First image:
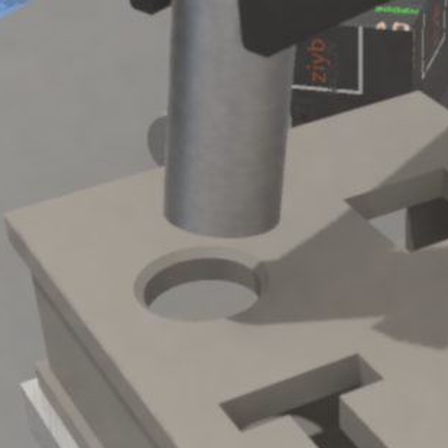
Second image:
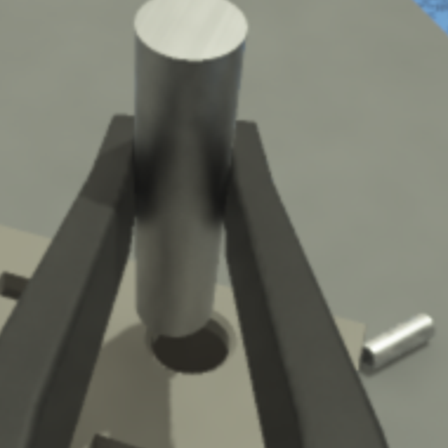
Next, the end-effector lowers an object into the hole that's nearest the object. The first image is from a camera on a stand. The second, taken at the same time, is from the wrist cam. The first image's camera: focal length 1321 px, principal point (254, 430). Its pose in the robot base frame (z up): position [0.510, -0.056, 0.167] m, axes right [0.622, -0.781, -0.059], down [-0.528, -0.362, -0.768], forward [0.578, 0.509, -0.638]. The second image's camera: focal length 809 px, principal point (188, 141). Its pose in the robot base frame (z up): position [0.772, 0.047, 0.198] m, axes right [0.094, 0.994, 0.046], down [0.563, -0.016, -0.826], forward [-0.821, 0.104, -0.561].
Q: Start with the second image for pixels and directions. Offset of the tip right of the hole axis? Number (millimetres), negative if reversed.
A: -4.3
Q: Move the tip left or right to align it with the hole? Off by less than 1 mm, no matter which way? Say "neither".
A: Right
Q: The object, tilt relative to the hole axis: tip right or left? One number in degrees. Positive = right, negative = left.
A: 0
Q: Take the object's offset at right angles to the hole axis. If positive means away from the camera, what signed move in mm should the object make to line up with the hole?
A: +1.7 mm
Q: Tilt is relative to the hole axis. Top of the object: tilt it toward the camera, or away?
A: Away
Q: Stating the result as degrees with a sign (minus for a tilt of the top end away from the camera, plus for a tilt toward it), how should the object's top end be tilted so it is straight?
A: -11°
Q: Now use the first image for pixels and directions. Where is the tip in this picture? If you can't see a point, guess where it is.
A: (221, 214)
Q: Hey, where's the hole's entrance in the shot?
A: (201, 282)
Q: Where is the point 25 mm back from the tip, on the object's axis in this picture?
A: (232, 50)
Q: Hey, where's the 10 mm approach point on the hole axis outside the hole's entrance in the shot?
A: (196, 228)
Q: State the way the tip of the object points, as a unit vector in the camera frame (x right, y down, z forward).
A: [-0.07, 0.85, 0.52]
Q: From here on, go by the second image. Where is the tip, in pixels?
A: (174, 302)
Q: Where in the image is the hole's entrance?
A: (190, 338)
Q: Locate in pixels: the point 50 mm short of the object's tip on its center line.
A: (183, 149)
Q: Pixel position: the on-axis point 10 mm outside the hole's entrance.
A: (193, 308)
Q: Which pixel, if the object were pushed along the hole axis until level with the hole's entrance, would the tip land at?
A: (172, 342)
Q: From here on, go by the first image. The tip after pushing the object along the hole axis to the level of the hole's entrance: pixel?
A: (227, 288)
